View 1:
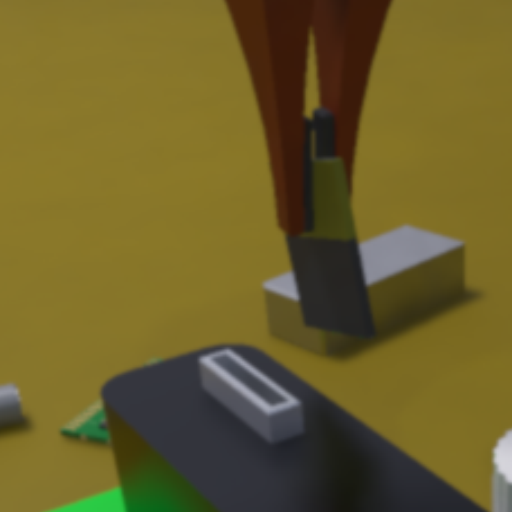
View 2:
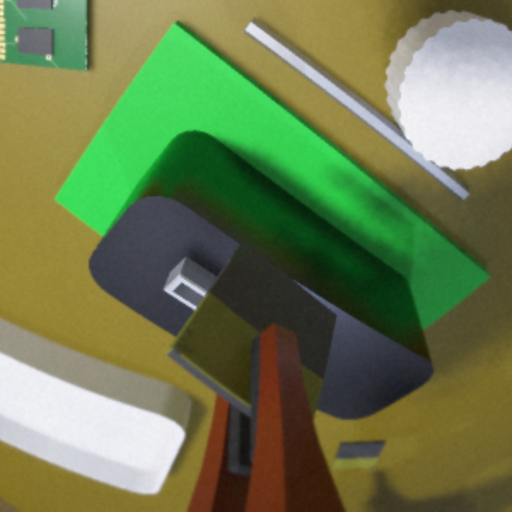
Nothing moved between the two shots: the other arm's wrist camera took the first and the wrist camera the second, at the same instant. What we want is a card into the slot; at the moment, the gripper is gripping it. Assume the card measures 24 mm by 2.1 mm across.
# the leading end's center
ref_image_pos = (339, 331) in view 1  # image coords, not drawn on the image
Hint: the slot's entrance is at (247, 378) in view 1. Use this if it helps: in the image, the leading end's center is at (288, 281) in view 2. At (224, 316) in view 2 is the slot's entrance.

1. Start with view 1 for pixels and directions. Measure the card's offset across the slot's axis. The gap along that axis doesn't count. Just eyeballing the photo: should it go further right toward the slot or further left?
It should go further left.

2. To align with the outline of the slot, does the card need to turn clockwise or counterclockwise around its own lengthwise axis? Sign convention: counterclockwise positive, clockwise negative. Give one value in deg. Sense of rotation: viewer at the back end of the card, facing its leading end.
-1

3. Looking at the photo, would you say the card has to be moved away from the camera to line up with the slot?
No

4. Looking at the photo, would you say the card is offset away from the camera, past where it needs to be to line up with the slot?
Yes

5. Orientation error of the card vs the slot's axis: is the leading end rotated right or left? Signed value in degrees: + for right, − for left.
7

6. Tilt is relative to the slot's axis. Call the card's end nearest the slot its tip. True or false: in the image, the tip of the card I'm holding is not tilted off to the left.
True

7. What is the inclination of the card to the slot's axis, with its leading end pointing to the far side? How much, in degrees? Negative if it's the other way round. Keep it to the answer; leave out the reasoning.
-11

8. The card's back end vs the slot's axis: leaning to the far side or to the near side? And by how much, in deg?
far side, 11°

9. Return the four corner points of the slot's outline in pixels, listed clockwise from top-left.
(208, 358), (226, 353), (290, 400), (271, 407)

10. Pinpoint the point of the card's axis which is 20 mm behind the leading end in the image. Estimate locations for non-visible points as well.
(317, 226)

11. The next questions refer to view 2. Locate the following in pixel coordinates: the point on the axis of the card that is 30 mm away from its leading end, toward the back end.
(242, 393)

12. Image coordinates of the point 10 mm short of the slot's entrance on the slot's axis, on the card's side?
(218, 350)

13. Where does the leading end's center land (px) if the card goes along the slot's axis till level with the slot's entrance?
(288, 267)

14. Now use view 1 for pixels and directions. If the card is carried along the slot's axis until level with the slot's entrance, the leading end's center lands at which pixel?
(340, 351)

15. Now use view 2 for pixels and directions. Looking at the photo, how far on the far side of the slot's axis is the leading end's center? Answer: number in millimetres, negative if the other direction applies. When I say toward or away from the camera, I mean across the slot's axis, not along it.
-16.5

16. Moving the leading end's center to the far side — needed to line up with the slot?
yes
